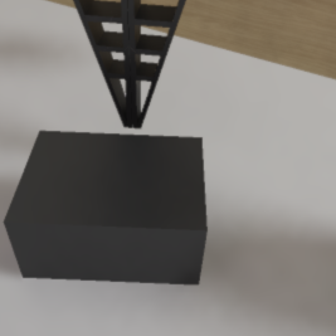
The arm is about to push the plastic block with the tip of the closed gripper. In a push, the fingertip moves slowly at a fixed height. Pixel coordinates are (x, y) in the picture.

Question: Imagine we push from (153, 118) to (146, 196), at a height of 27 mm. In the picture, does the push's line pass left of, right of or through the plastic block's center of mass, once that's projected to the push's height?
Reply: Right of it

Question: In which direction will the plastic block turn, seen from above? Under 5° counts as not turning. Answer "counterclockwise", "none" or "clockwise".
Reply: clockwise
